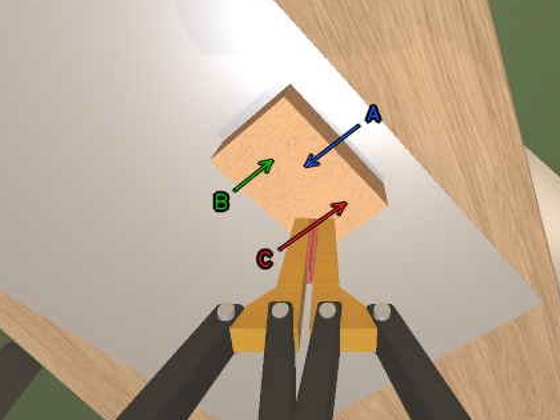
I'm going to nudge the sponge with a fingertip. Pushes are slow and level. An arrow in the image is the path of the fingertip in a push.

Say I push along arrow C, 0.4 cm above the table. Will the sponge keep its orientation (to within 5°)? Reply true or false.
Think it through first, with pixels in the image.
The push goes from (279, 249) to (344, 203).
In the image, it goes mostly right.
The center of mass is at (303, 173). Projected to the push's height, it's at (304, 165).
The push's line passes below the center of mass.
Pushing right, below the center of mass, turns it counterclockwise.
Answer: false
